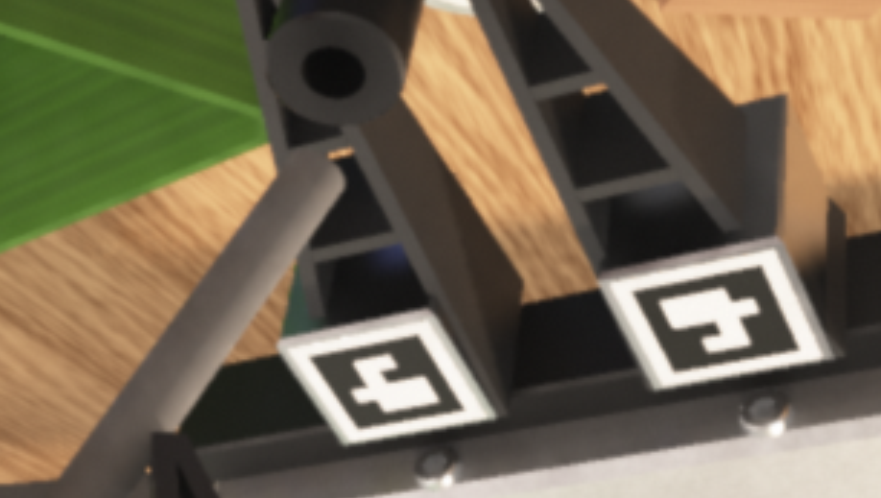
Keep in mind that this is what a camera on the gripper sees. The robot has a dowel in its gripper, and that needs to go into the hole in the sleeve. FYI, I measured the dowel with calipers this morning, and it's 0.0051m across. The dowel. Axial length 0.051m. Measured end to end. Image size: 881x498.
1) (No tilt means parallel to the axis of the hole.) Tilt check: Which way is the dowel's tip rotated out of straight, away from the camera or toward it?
The tip is rotated 9.3° toward the camera.
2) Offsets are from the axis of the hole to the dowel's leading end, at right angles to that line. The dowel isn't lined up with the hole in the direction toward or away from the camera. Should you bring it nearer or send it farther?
Nearer
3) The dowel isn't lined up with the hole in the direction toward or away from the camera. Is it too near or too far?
Too far
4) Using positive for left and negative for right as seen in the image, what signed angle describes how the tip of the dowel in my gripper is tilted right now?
-16.1°
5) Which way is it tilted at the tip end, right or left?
right
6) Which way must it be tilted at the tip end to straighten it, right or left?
left
